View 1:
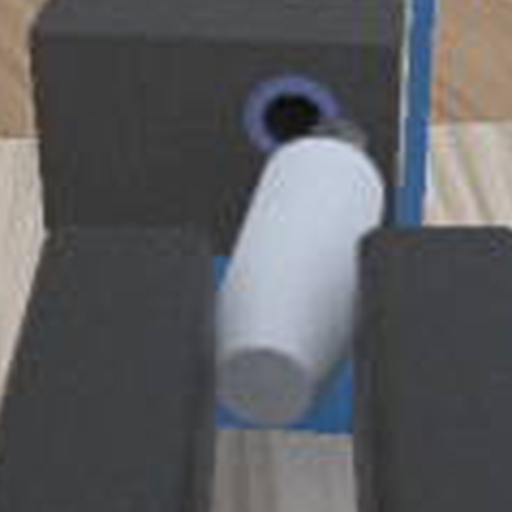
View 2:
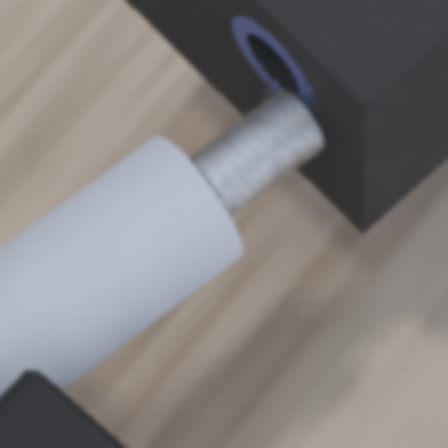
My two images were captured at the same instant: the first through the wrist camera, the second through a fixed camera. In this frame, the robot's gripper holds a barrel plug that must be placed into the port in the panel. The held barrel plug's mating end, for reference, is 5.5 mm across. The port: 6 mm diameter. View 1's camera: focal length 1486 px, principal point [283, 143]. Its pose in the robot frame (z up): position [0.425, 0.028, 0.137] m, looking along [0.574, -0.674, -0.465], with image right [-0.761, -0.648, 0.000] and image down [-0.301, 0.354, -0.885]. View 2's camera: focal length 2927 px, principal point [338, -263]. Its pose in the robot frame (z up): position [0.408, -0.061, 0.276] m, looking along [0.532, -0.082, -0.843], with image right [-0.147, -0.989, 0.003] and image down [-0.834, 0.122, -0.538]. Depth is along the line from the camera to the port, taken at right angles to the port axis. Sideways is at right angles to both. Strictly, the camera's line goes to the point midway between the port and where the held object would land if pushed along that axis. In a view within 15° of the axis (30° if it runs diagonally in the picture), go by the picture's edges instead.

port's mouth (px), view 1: [293, 120]
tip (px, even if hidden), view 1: [338, 138]
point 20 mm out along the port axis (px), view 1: [272, 226]
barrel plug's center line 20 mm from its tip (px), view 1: [306, 244]
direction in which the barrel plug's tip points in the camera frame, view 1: [0.17, -0.45, 0.88]
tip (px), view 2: [310, 113]
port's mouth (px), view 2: [273, 63]
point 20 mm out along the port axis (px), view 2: [76, 229]
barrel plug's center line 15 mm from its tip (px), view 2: [155, 227]
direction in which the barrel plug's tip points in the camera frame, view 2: [0.77, -0.53, 0.35]
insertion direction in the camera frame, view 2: [0.73, -0.58, 0.37]
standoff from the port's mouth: 0 mm
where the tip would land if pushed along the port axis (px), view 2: [312, 110]
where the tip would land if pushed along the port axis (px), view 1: [338, 136]

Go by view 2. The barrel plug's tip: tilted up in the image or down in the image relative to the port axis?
down

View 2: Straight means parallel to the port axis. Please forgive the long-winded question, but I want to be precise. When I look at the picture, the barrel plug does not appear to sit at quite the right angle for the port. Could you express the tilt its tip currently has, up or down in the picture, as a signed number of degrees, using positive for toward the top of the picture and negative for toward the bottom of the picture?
-4°
